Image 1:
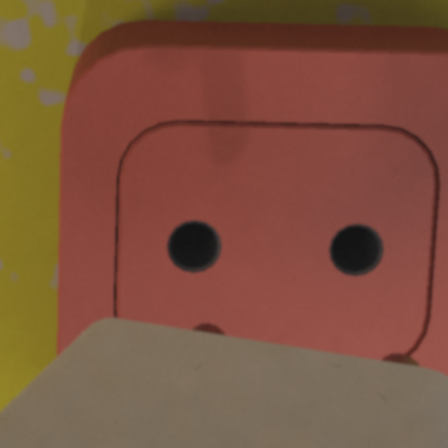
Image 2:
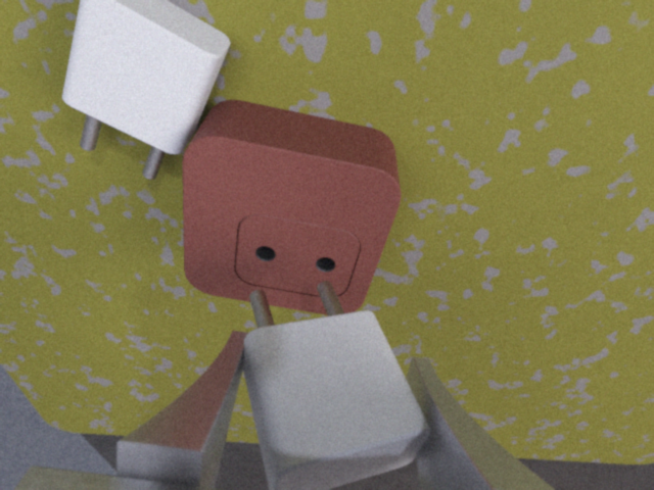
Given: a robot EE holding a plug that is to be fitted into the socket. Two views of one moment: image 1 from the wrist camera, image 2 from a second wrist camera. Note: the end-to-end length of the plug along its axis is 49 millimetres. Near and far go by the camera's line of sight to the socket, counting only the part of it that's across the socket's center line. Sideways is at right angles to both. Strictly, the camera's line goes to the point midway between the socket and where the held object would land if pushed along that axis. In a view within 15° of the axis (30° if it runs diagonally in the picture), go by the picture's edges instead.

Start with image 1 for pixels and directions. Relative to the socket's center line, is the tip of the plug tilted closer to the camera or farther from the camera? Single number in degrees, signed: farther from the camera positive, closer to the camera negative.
+10
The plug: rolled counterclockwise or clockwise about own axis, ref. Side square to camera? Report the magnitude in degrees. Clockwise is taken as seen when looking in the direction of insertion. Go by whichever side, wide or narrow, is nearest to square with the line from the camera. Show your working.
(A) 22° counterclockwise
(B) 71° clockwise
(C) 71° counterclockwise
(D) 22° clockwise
Across its tip, its midline runs from (190, 338) to (423, 376)
Square to the camera, that would run from (198, 299) to (412, 417)
So it's rolled about 22° counterclockwise
=> A
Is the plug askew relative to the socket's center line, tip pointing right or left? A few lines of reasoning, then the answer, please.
Tip at (302, 356)
10 mm back along its center line: (280, 402)
If it were straight, that would be at (323, 408)
The difference has a component of 37.3 px left
At about 11.16 px/mm, that's 37.3 / 11.16 = 3.3 mm
Its back end leans asin(3.3 / 10) = 19° that way, so its tip points right
=> right
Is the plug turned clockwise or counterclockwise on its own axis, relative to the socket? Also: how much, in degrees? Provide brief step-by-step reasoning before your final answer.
Across its tip, its midline runs from (190, 338) to (423, 376)
Matched to the socket, that would run from (190, 335) to (423, 380)
So it's rolled about 2° counterclockwise
=> 2° counterclockwise
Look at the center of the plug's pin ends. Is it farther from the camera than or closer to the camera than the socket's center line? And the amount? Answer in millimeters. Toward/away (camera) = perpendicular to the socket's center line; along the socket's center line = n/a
4.3 mm farther
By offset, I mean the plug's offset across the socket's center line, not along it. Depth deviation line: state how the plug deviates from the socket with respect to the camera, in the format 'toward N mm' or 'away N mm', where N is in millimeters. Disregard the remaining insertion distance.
away 4.3 mm
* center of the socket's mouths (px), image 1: (275, 248)
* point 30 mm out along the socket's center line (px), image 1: (332, 371)
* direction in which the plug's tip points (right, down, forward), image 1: [0.37, -0.11, 0.92]
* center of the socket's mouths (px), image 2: (295, 259)
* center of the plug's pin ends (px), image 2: (291, 289)
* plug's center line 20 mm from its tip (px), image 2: (312, 349)
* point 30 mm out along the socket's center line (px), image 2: (283, 336)
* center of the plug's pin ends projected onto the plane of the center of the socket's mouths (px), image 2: (297, 248)
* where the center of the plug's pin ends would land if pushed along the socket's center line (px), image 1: (273, 287)
